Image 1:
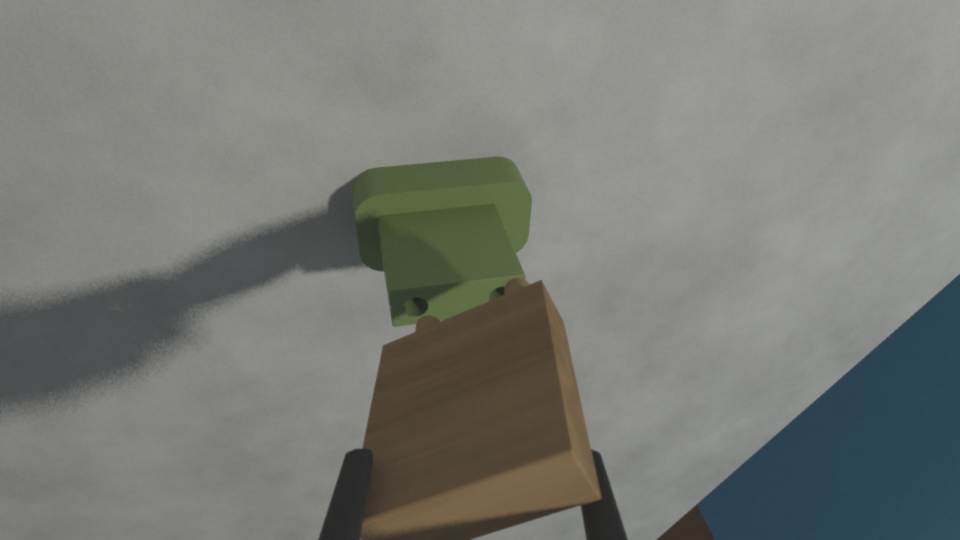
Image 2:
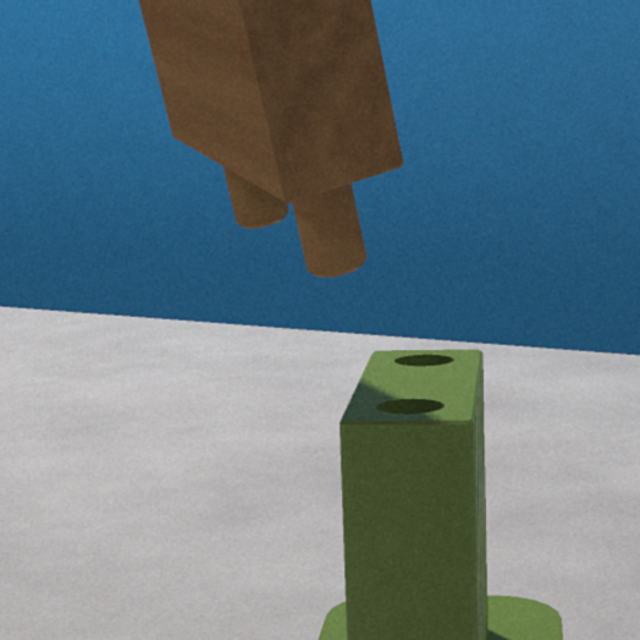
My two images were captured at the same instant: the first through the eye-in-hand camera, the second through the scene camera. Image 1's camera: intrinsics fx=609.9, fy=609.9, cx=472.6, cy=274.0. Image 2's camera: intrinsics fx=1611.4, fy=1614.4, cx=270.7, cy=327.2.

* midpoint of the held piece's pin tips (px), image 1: (472, 306)
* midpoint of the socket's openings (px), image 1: (458, 301)
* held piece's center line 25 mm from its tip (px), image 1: (472, 362)
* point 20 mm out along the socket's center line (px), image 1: (471, 345)
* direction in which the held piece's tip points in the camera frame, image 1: [0.00, -0.53, 0.85]
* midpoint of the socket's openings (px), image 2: (417, 381)
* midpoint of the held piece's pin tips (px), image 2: (298, 242)
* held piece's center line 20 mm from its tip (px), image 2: (265, 97)
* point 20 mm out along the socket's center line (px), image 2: (413, 232)
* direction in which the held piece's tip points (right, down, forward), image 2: [0.22, 0.91, 0.34]
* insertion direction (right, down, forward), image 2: [0.04, 0.98, 0.17]
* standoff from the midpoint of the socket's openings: 19.0 mm
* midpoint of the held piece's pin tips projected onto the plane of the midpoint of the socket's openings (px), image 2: (303, 382)
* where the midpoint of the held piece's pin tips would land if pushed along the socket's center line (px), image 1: (460, 265)
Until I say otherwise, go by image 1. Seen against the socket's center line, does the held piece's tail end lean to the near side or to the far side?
near side
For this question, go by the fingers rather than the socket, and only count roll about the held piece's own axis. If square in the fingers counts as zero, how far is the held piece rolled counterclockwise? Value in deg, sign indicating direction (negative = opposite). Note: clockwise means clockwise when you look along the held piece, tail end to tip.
27
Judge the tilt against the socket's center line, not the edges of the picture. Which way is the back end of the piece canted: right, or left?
It's canted left.
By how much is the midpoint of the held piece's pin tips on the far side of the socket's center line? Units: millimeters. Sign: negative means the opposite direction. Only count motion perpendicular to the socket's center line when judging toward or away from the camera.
-15.0
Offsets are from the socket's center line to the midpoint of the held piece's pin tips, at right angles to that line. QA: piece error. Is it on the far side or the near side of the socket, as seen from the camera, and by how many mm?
Near side, 15.0 mm
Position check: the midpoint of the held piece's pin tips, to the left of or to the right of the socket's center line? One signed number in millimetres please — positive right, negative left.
3.6
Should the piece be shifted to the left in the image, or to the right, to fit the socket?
It should be shifted to the left.
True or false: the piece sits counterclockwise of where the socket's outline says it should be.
True.
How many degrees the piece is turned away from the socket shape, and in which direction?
27° counterclockwise
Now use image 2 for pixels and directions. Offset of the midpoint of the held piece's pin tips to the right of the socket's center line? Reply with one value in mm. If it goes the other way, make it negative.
-15.3
